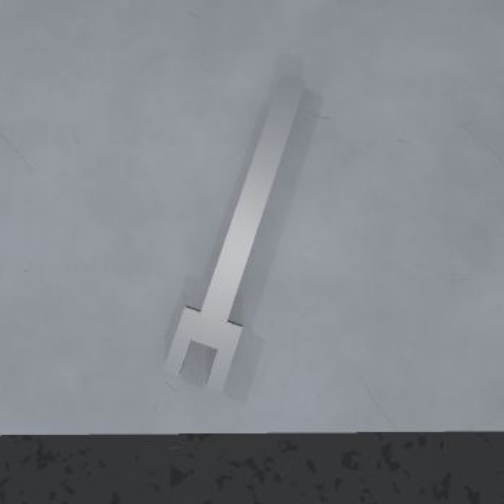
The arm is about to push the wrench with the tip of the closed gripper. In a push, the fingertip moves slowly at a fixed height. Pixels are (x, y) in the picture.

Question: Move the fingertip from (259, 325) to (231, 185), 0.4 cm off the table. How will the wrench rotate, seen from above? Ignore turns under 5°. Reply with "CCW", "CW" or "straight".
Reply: straight
